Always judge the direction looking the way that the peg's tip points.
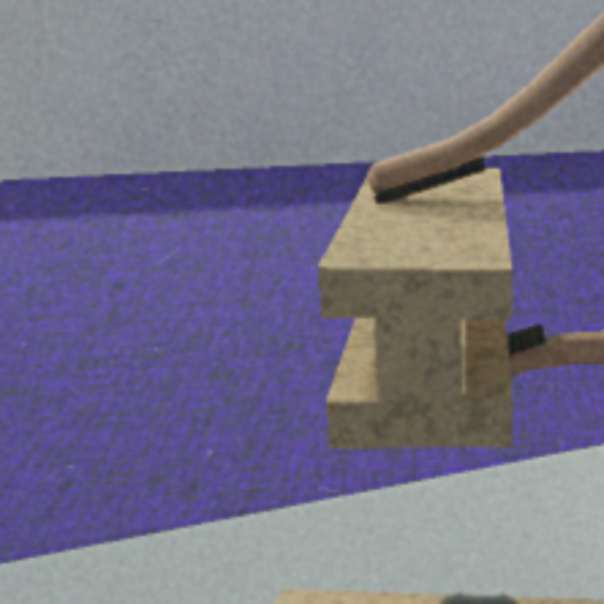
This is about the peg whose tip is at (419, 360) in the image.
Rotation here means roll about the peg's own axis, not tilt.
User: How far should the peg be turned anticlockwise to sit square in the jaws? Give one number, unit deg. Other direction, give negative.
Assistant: -19
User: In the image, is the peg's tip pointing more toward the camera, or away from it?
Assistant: Toward
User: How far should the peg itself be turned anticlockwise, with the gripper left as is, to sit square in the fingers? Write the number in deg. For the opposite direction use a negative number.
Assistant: -19
